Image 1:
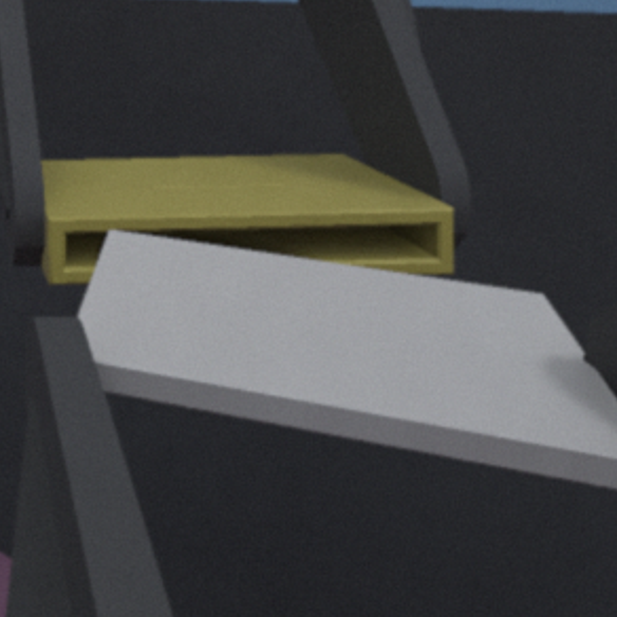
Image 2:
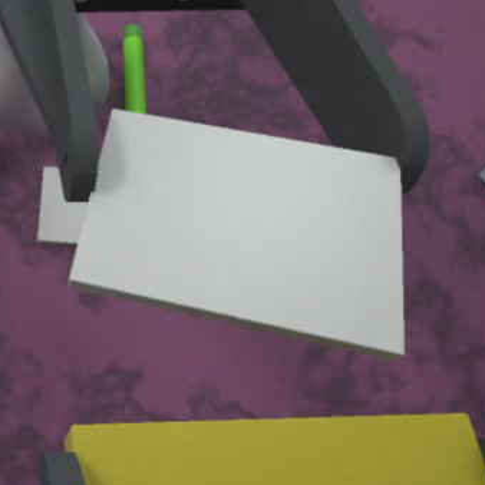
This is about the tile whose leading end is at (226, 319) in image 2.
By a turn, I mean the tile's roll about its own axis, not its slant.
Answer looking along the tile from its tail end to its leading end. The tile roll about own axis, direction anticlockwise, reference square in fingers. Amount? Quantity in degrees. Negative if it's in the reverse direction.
-4
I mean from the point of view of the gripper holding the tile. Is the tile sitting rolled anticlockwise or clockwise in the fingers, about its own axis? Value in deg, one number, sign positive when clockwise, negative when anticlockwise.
+4
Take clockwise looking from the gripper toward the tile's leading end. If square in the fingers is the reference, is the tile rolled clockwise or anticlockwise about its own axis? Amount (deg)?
Clockwise, 4 deg
